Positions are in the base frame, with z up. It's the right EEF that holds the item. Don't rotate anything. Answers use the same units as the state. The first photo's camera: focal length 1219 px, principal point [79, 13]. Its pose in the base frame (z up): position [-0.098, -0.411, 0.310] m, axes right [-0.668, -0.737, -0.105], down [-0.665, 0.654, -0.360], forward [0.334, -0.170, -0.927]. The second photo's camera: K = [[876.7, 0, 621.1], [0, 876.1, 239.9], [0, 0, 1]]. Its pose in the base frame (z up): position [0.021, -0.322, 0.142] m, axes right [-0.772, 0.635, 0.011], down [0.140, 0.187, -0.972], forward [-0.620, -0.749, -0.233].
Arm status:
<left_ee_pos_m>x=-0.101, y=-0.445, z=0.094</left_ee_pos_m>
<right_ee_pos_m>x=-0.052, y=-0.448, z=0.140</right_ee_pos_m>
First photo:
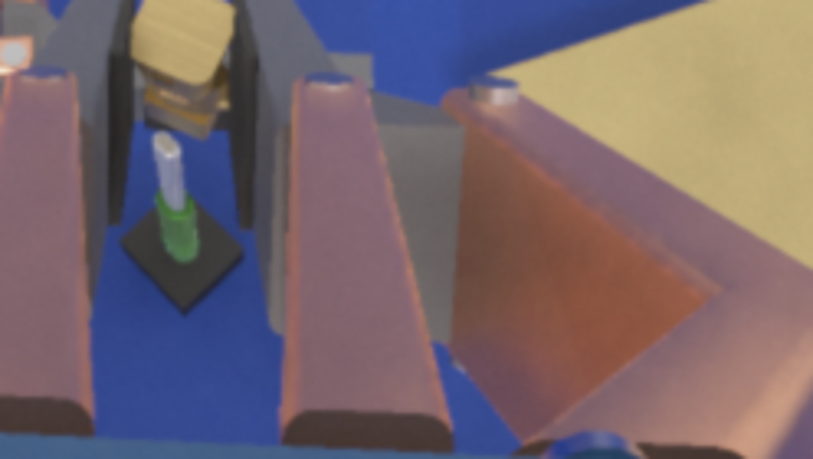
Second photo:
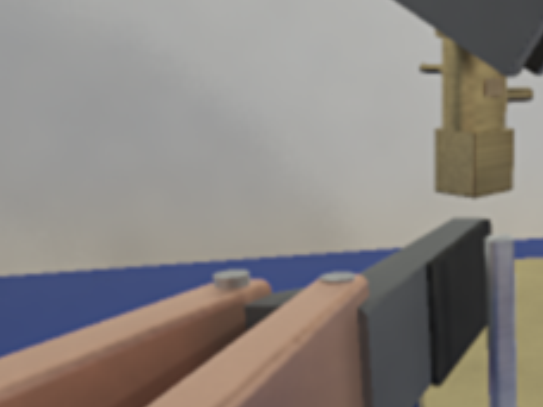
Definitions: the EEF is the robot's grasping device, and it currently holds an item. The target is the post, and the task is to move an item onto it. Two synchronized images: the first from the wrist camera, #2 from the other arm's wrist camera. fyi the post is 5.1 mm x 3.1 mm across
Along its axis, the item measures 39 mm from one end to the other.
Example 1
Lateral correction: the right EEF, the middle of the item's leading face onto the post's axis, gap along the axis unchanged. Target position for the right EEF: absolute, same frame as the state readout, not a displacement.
x=-0.053, y=-0.442, z=0.140
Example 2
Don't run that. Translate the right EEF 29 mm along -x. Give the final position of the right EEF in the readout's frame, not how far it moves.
x=-0.081, y=-0.448, z=0.140
